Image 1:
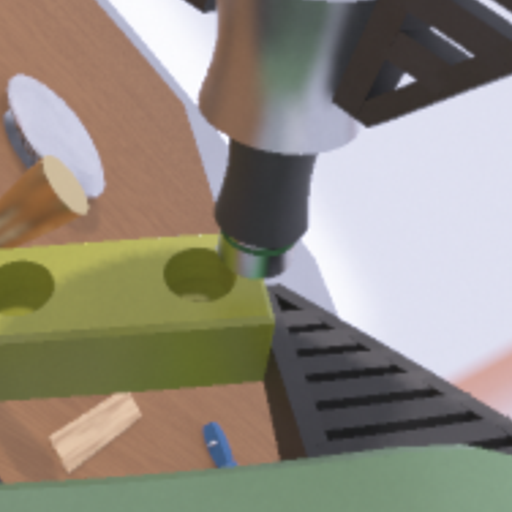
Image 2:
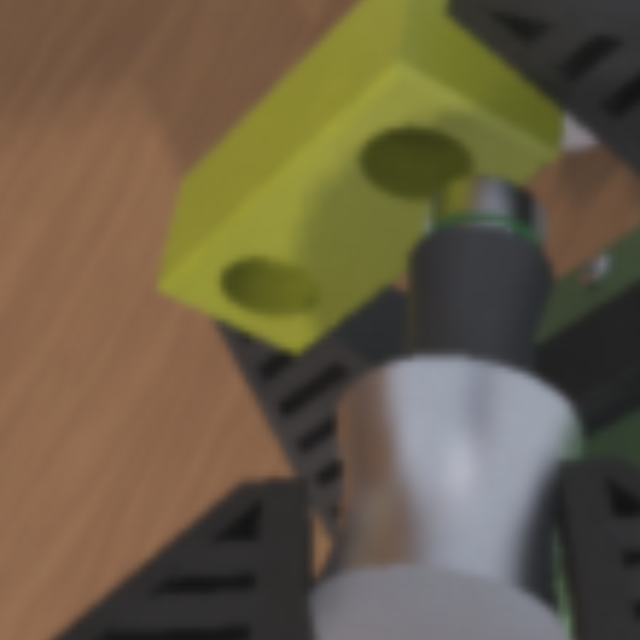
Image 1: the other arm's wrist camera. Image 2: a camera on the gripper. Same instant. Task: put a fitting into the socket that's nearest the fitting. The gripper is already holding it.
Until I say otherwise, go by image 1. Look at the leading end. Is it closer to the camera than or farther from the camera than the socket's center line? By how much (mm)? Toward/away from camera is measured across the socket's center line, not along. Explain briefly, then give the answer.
Image 1: leading end at (254, 253), socket at (199, 274)
Image 2: leading end at (487, 215), socket at (416, 165)
Let g be the gap along the axis, d the offset away from image 1's camera, and s the offset to the right in image 1
s ≈ 7.6 mm
In image 1 it looks 3.3 mm out along the axis: 0.67 g + 0.74 d - 0.04 s = 3.3
In image 2 it looks 3.6 mm out along the axis: 0.77 g - 0.44 d - 0.46 s = 3.6
Solving: g = 7.9 mm, d = -2.3 mm
Final answer: 2.3 mm closer
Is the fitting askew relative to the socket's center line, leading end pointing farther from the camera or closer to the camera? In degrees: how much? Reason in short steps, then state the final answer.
Leading end at (254, 253)
30 mm back along its center line: (287, 61)
If it were straight, that would be at (277, 69)
The difference has a component of 9.9 px farther from the camera
At about 4.55 px/mm, that's 9.9 / 4.55 = 2.2 mm
Its tail end leans asin(2.2 / 30) = 4° that way, so its leading end points closer to the camera
Final answer: 4° closer
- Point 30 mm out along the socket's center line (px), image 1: (209, 108)
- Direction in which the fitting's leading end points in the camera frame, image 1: [0.00, 0.70, 0.71]
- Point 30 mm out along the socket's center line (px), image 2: (380, 439)
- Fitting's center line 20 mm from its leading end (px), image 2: (464, 394)
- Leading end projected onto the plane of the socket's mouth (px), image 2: (494, 148)
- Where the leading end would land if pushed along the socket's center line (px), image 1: (249, 291)
